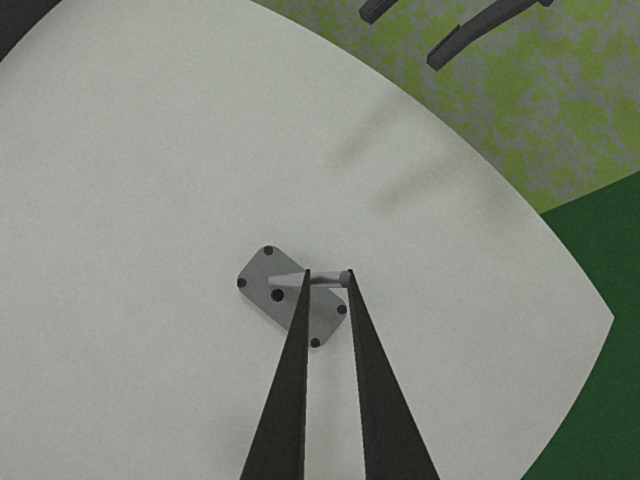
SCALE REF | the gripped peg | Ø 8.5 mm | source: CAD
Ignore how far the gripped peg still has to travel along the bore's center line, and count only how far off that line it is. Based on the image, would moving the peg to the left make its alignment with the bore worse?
Yes

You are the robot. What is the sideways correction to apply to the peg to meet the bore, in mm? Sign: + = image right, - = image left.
+2 mm

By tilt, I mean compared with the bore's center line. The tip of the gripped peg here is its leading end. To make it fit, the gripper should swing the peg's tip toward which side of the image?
Right

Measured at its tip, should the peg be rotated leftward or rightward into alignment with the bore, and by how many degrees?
Rightward, 38°

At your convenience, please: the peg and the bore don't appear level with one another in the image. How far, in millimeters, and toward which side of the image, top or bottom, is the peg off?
Toward the top, 10 mm

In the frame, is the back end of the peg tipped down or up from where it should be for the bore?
down

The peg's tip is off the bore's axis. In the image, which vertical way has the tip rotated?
Up
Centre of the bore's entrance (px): (277, 295)
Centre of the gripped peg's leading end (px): (273, 280)
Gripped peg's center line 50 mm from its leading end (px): (324, 279)
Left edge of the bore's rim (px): (270, 295)
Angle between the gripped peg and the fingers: 51°
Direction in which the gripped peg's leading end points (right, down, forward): [-0.65, 0.11, 0.76]
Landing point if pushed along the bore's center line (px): (275, 280)
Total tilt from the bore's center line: 38°
